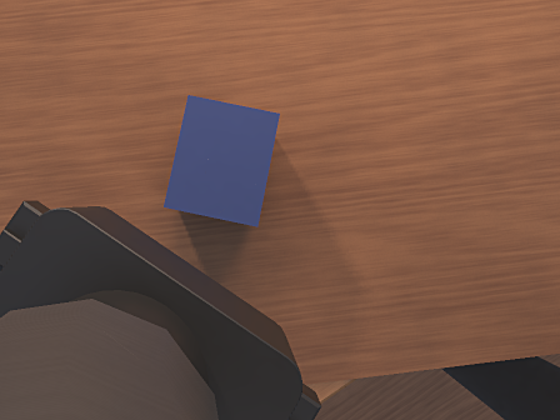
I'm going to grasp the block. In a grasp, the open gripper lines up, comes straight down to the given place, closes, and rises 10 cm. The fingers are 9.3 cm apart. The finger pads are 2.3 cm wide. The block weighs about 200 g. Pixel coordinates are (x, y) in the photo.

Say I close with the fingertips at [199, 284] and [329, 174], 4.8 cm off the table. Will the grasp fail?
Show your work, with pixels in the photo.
Way in: clear.
The fingers overlap it by 2.7 cm from their tips.
They meet a corner or a slope.
That's too steep for friction to hold.
Answer: Yes.
